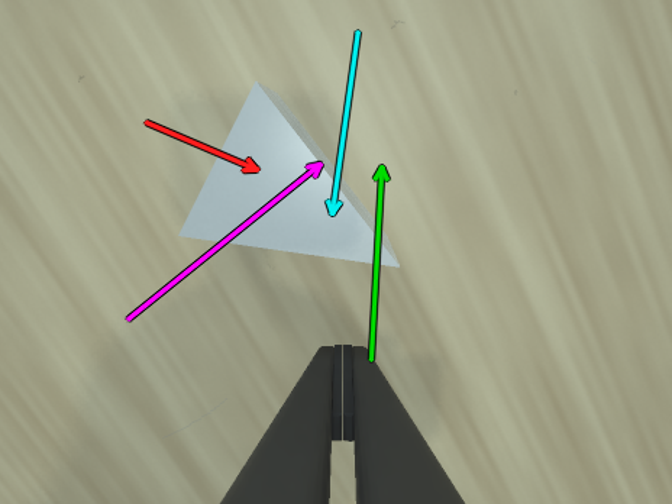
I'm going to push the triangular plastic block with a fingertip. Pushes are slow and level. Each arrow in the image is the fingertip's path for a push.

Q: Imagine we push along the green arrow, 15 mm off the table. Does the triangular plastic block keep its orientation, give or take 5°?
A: No.
